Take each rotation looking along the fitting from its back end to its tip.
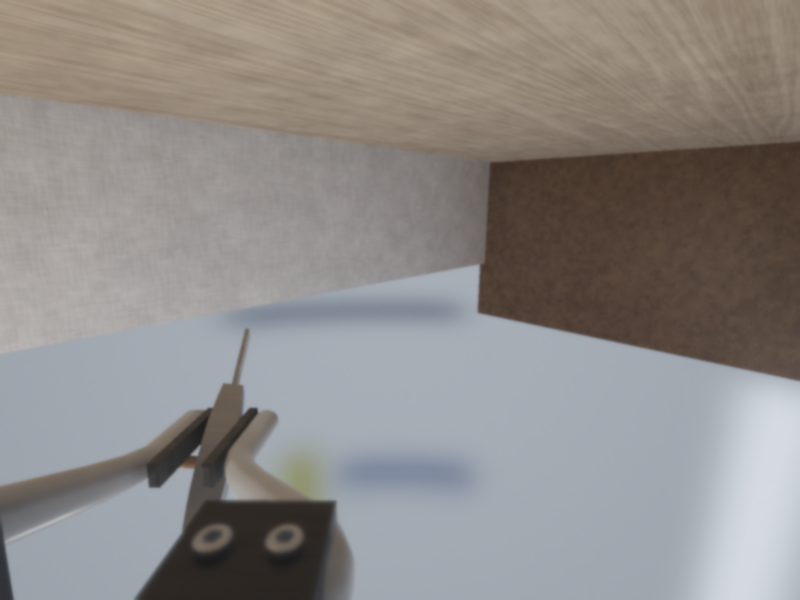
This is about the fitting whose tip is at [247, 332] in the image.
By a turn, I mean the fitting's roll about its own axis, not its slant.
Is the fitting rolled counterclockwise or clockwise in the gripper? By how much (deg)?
clockwise, 14 deg
